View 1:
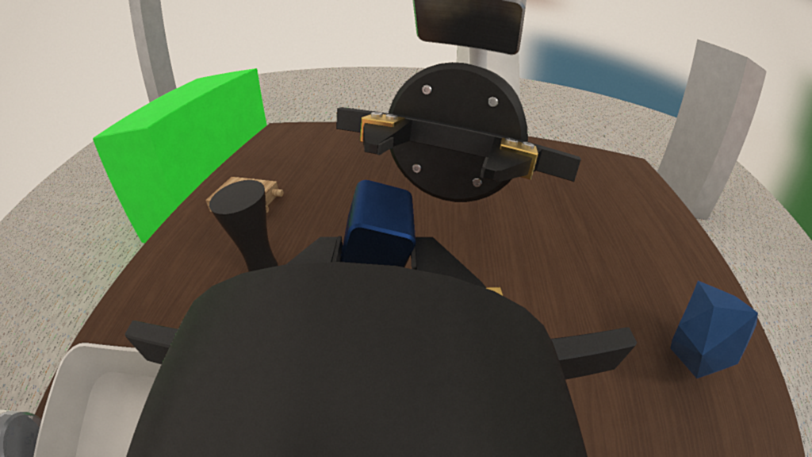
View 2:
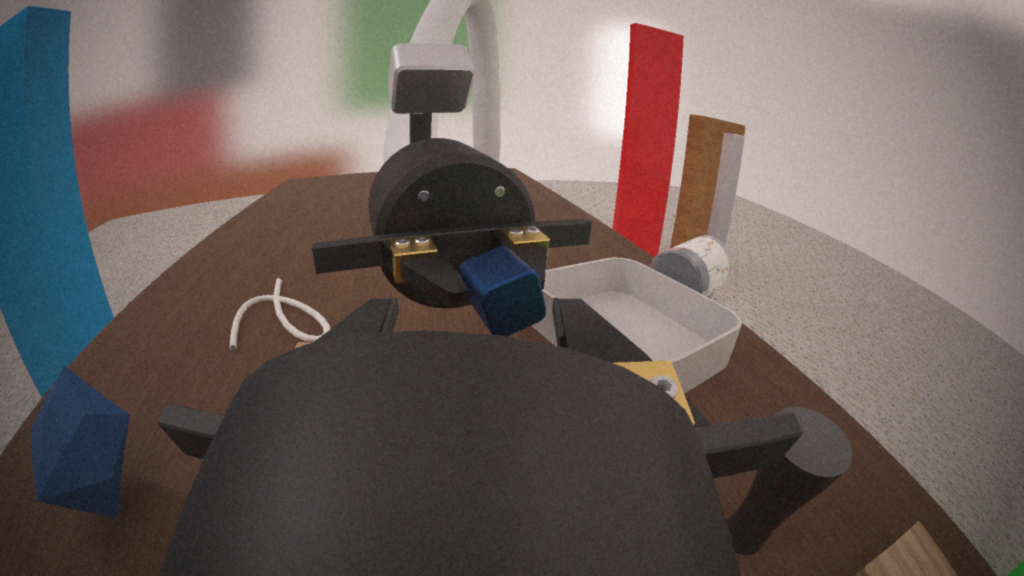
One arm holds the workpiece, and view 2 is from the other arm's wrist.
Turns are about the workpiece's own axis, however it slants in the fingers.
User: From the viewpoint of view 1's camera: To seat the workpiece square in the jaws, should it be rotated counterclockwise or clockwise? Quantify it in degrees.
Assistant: 18 degrees counterclockwise
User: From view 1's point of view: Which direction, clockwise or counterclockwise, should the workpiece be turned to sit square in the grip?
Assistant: counterclockwise
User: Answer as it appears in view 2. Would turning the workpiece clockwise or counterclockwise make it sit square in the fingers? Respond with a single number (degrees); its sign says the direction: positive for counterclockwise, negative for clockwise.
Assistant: -18
